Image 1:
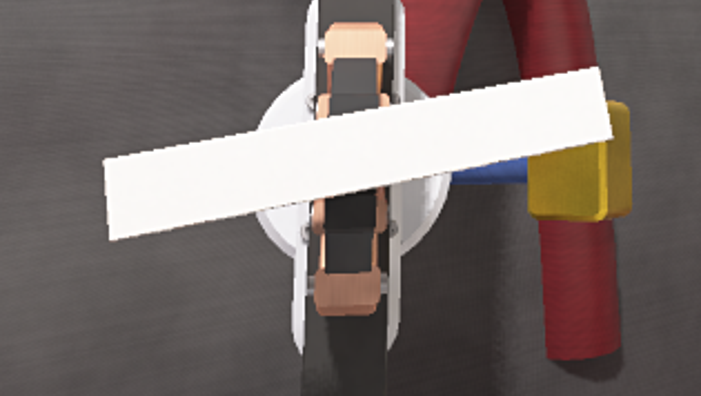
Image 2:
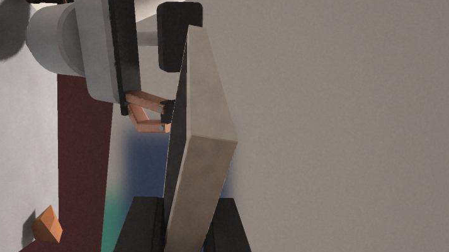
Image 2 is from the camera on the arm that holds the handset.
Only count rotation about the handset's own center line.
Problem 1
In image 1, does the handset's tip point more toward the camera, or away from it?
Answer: toward

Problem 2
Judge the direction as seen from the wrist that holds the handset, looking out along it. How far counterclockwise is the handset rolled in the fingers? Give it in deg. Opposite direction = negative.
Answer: -10

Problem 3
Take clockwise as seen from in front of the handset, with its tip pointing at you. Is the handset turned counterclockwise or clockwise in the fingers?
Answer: counterclockwise

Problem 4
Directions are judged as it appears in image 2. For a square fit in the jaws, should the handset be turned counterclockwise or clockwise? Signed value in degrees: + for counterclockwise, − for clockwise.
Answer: +10
